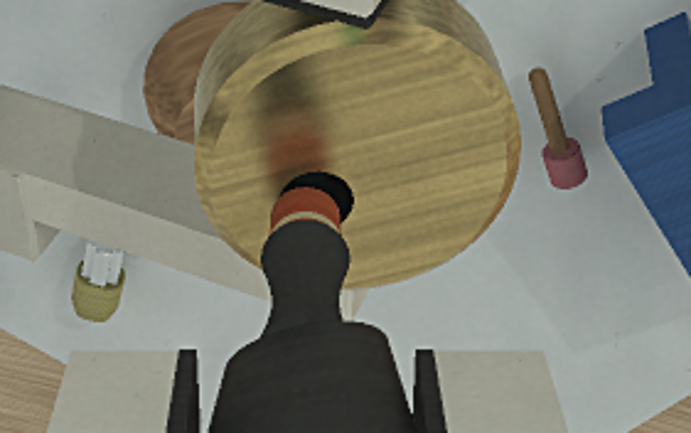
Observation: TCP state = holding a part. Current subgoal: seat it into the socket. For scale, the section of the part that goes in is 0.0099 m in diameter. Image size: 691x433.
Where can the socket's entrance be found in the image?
[316, 202]
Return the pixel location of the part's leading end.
[305, 217]
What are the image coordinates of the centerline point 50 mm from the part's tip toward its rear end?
[305, 427]
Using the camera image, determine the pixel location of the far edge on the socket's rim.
[319, 232]
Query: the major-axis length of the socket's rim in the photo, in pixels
75 px
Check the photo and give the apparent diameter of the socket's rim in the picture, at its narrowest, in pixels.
60 px
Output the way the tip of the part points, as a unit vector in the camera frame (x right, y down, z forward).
[0.03, -0.46, 0.89]
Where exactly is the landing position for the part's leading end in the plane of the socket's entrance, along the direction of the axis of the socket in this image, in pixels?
[303, 203]
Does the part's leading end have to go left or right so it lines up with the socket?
right
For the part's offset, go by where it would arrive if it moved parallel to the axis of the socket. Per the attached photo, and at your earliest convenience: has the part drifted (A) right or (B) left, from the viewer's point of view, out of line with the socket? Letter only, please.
B
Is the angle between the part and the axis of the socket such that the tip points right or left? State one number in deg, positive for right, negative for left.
3
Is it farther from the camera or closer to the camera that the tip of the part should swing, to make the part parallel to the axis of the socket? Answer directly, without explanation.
closer
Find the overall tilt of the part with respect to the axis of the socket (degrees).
11°
